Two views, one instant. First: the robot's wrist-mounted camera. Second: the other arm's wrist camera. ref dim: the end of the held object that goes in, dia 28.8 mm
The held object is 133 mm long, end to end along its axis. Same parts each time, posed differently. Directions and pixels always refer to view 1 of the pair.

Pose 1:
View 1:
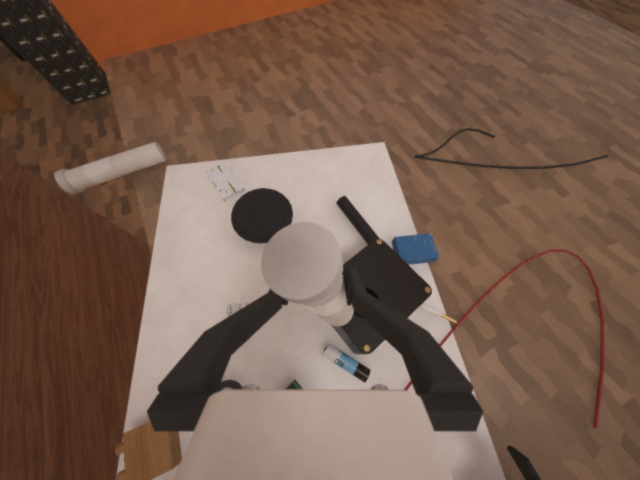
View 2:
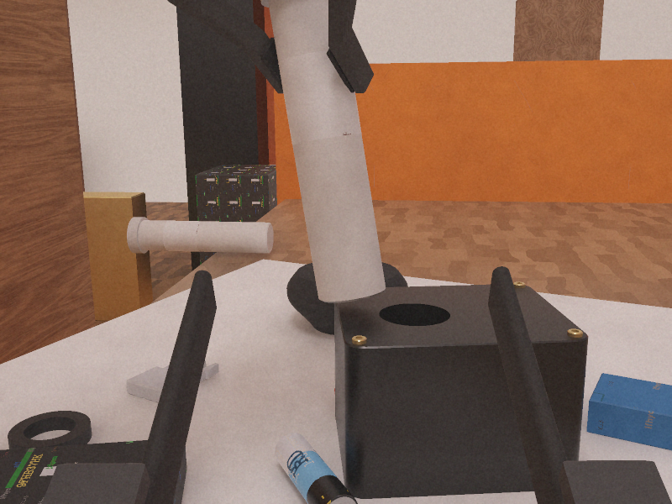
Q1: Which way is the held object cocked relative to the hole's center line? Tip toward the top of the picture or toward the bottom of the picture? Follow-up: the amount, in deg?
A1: 0 degrees

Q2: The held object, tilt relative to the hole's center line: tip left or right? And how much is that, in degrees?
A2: 11 degrees right

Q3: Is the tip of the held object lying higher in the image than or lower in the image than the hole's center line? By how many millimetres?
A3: 7.7 mm lower
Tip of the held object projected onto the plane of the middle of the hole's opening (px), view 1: [337, 310]

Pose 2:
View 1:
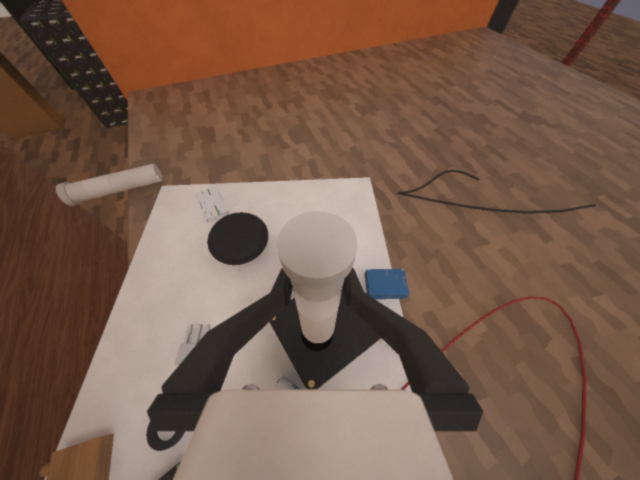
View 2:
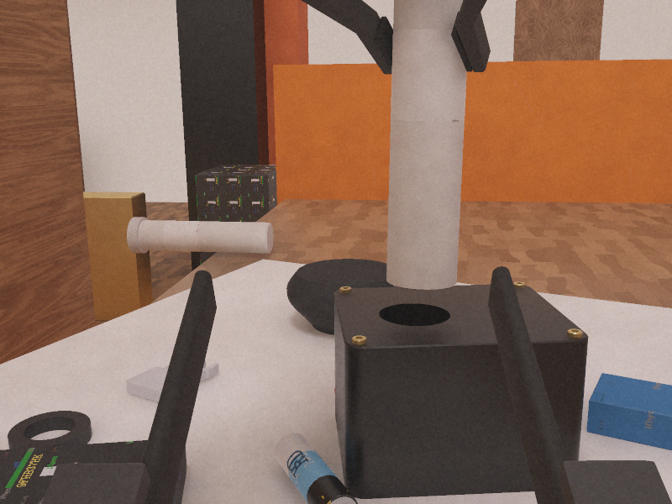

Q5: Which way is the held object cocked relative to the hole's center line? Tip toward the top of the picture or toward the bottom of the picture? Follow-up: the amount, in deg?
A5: 2 degrees down

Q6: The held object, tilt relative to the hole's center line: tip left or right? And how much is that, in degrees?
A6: 0 degrees

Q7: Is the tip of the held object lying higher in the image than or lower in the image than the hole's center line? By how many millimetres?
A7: 4.1 mm higher
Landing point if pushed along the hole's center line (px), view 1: [318, 329]

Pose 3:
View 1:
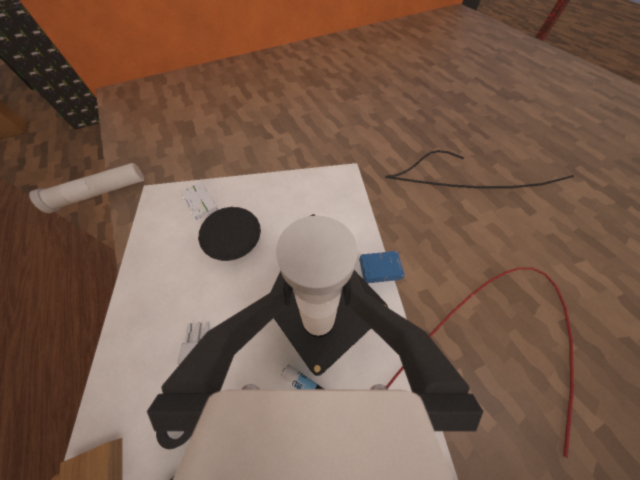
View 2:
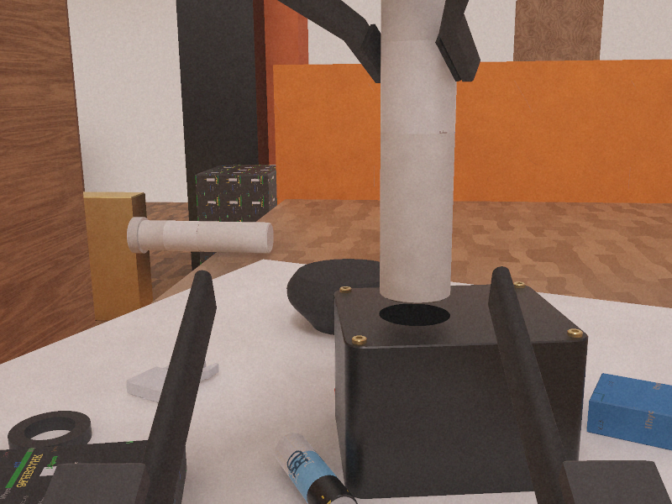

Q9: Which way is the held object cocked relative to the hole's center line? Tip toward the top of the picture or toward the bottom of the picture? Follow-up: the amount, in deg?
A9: 0 degrees

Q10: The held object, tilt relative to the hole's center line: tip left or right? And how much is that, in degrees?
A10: 0 degrees

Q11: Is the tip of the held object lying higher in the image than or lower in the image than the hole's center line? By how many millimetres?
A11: 0.0 mm
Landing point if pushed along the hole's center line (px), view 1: [318, 320]

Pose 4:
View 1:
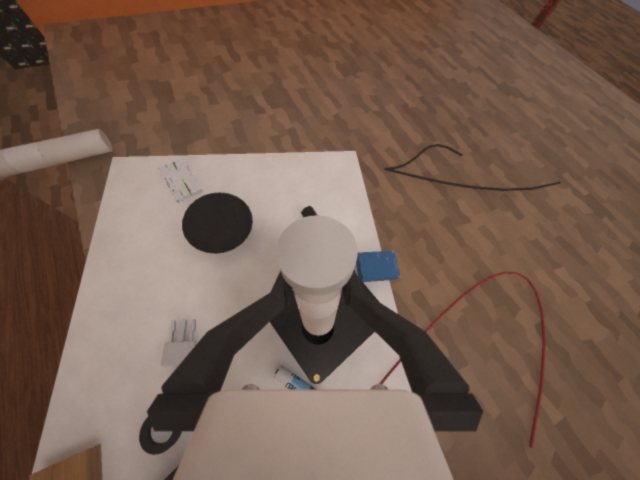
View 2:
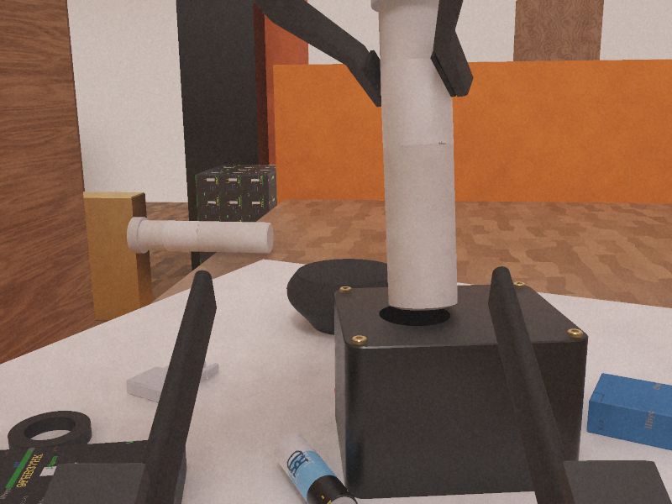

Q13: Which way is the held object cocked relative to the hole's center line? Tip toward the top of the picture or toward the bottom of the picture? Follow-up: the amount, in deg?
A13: 6 degrees down

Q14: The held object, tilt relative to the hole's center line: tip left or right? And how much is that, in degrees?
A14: 6 degrees right

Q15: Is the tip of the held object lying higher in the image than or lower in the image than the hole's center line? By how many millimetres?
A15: 7.0 mm higher
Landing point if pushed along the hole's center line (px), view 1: [318, 318]

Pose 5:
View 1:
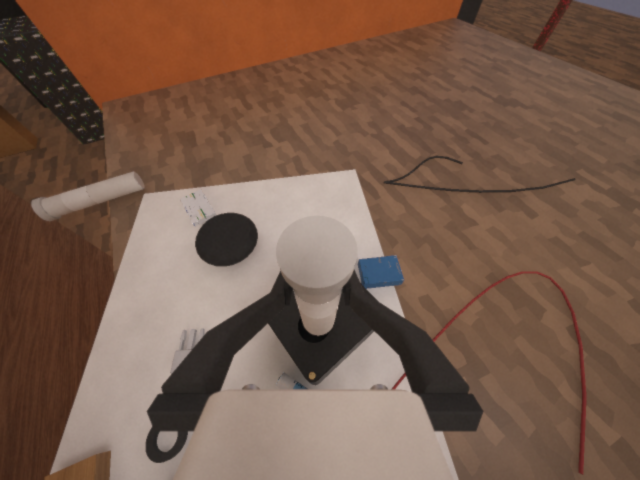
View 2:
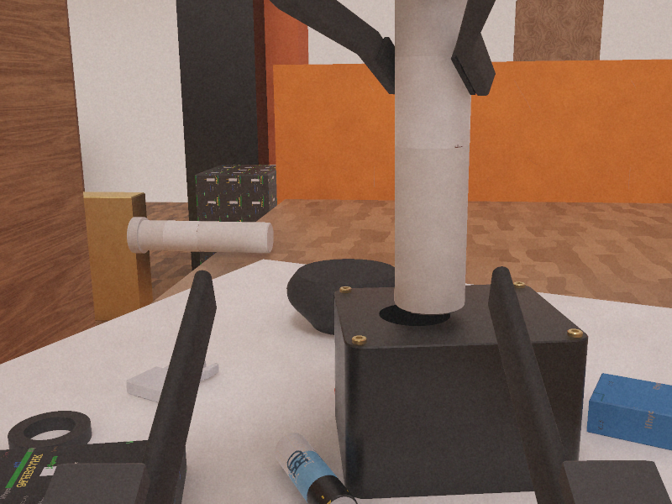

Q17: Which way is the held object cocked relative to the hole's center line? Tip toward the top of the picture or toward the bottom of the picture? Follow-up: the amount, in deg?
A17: 3 degrees up

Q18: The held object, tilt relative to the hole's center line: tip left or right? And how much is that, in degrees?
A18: 1 degree left

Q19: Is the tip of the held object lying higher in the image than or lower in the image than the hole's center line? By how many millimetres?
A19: 5.2 mm higher
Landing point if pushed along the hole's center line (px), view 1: [318, 319]

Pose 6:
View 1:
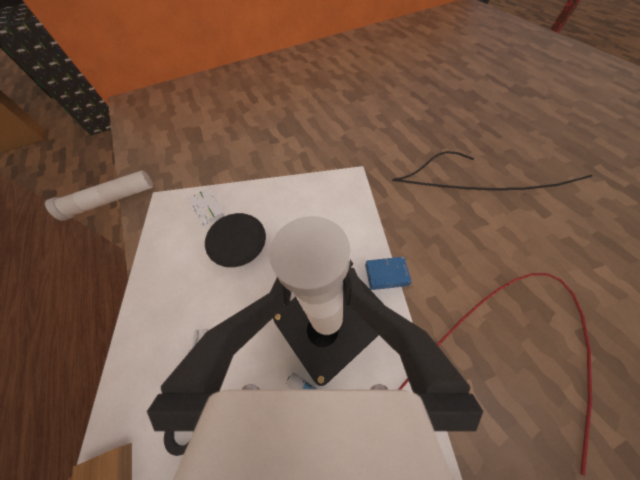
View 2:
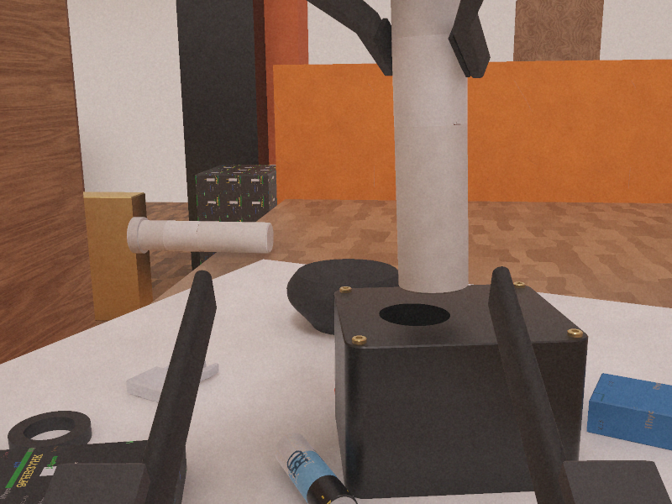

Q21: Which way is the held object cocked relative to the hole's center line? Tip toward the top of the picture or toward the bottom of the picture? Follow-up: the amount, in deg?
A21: 0 degrees

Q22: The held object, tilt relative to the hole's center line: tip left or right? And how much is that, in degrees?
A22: 2 degrees right

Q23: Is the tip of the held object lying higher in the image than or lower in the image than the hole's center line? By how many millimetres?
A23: 8.6 mm higher
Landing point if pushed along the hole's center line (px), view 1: [326, 320]
